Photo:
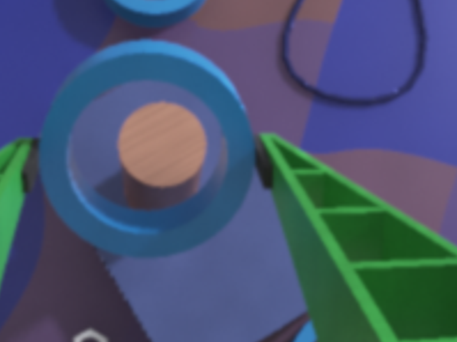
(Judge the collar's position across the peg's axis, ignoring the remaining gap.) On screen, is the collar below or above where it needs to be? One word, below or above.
below
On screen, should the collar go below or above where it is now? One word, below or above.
above
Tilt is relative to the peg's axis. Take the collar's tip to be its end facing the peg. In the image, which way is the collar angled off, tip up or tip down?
Tip up
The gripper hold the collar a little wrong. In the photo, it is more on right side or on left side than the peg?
Left side
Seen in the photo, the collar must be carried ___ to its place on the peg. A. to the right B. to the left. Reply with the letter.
A
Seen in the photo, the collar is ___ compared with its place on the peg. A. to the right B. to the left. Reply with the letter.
B
